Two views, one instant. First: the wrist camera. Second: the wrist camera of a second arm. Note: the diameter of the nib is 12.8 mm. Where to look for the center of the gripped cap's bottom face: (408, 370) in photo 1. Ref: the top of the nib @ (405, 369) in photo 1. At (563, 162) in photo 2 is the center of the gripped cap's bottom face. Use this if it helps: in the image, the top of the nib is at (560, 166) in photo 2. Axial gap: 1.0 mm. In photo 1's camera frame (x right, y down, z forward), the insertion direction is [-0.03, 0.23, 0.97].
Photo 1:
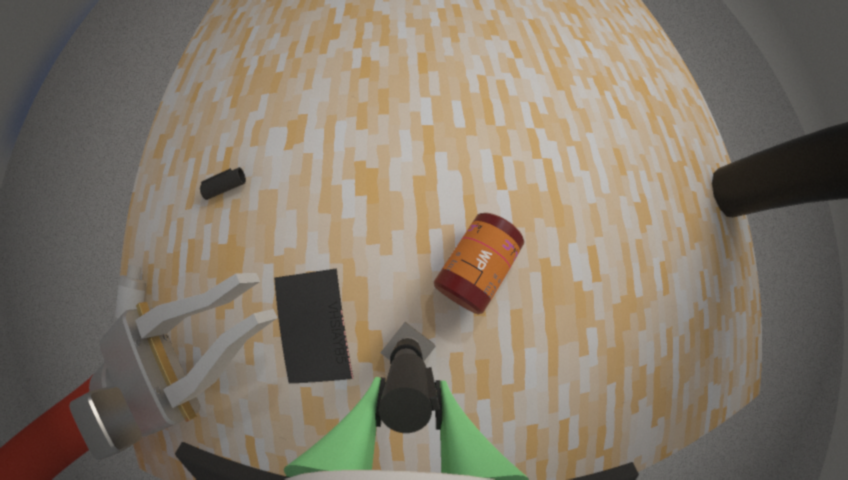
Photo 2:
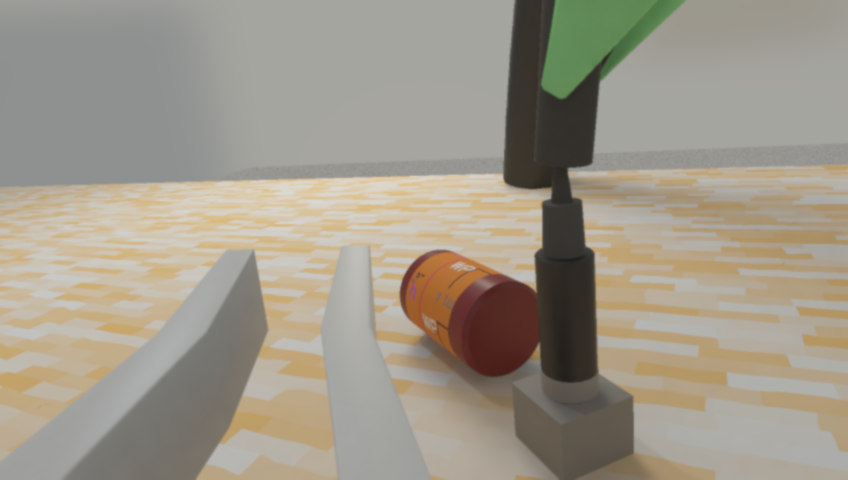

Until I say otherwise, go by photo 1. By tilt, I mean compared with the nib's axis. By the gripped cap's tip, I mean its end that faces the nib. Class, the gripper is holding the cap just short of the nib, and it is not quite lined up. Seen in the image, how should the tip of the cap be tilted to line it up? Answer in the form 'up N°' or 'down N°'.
down 6°
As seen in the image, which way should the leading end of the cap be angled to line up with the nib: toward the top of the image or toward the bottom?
bottom
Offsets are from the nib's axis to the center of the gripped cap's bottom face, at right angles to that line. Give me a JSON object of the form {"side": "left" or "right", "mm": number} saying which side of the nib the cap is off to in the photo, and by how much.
{"side": "right", "mm": 1}
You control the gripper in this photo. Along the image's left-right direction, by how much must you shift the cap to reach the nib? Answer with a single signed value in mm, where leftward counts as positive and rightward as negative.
+1 mm
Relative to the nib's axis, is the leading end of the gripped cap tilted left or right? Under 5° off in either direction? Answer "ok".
ok
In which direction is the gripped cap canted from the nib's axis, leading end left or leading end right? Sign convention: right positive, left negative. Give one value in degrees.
0
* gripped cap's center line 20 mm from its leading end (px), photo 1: (407, 385)
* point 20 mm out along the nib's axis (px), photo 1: (403, 378)
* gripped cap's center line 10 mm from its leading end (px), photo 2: (565, 127)
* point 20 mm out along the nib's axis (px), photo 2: (557, 95)
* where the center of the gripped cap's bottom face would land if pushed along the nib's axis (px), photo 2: (563, 165)
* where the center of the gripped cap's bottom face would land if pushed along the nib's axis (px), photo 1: (408, 370)
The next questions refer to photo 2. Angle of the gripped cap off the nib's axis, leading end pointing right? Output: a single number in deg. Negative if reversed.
-6
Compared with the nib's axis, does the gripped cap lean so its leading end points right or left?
left
